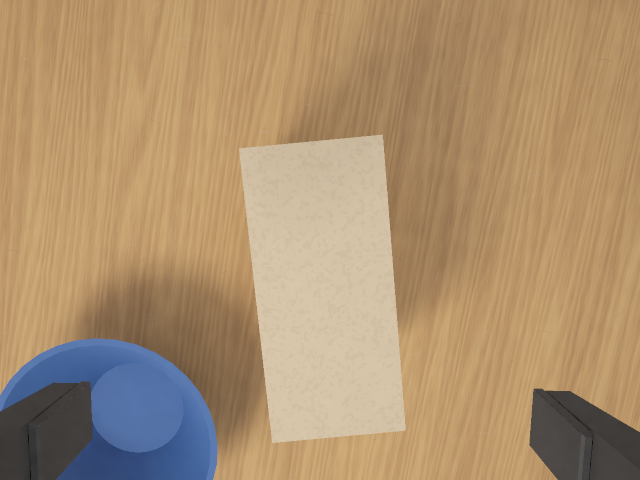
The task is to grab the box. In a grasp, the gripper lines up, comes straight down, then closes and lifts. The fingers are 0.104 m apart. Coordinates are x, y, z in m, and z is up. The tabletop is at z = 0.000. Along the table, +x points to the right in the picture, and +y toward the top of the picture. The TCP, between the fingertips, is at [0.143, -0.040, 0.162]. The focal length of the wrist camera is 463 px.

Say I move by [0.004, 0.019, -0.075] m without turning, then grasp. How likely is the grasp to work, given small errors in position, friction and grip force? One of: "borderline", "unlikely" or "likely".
likely
